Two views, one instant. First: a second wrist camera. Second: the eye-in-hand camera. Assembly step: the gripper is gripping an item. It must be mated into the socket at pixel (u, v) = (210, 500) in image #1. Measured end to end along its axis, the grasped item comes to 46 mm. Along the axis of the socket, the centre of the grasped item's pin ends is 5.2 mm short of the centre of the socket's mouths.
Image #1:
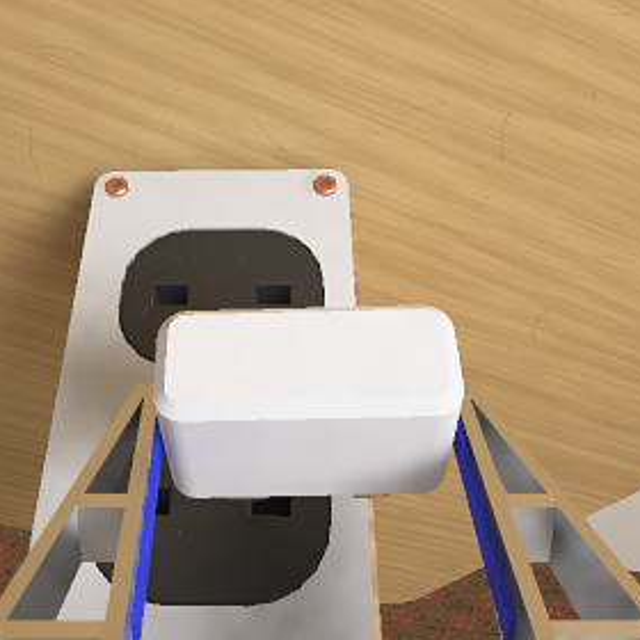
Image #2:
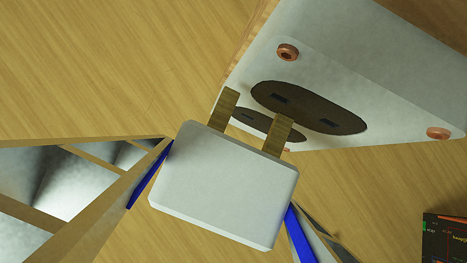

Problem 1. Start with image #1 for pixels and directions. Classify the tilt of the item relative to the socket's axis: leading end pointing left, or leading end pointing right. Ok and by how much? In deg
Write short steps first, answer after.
Leading end at (307, 488)
30 mm back along its center line: (306, 408)
If it were straight, that would be at (306, 408)
The difference has a component of 0.0 px left
At about 6.43 px/mm, that's 0.0 / 6.43 = 0.0 mm
Its tail end leans asin(0.0 / 30) = 0° that way
So: 0°

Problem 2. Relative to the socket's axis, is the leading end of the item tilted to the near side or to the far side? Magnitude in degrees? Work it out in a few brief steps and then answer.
If it were straight, the item would be seen about 23° from end-on
It's seen about 23° from end-on
Its tail end leans 23 - 23 = 0°
So: 0°

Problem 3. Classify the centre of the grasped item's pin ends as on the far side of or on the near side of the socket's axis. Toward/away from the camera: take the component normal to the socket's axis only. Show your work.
Image #1: leading end at (307, 488), socket at (210, 500)
Image #2: leading end at (259, 103), socket at (305, 111)
Let g be the gap along the axis, d the offset away from image #1's camera, and s the offset to the right in image #1
s ≈ 17.6 mm
In image #1 it looks -1.8 mm out along the axis: 0.38 g + 0.92 d - 0.11 s = -1.8
In image #2 it looks 2.6 mm out along the axis: 0.94 g + 0.33 d - 0.09 s = 2.6
Solving: g = 5.1 mm, d = -2.0 mm
So: near side

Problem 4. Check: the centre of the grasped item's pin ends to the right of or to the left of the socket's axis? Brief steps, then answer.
Leading end at (307, 488), socket at (210, 500)
Gap along the axis ≈ 5.2 mm
Pushed straight in, it lands at (307, 500)
Its miss has a component of 97.1 px right
Scale that way ≈ 5.51 px/mm
Offset = 97.1 / 5.51 = 17.6 mm
So: right

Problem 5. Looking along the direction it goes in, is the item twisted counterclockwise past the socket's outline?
Yes.

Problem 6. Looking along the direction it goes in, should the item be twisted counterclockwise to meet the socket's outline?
No.
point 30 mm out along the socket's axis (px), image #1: (195, 424)
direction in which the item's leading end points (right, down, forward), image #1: [0.05, 0.71, 0.71]
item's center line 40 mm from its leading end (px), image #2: (215, 207)
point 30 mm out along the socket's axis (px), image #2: (277, 185)
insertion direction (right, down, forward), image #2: [0.39, -0.90, 0.19]
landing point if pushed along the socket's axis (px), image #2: (264, 91)

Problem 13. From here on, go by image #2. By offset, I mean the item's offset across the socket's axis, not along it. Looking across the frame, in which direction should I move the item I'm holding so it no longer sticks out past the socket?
To the right.

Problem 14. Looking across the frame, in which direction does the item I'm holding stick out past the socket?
To the left.
